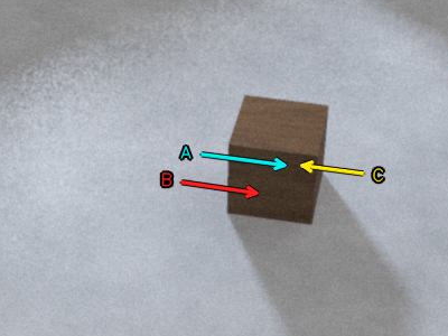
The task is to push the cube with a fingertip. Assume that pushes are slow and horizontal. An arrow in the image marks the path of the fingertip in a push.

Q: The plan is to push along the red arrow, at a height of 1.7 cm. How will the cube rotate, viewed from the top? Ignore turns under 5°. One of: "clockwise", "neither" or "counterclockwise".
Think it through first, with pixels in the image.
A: The push goes from (182, 182) to (256, 193).
In the image, it goes mostly right.
The center of mass is at (277, 159). Projected to the push's height, it's at (277, 170).
The push's line passes below the center of mass.
Pushing right, below the center of mass, turns it counterclockwise.
Answer: counterclockwise
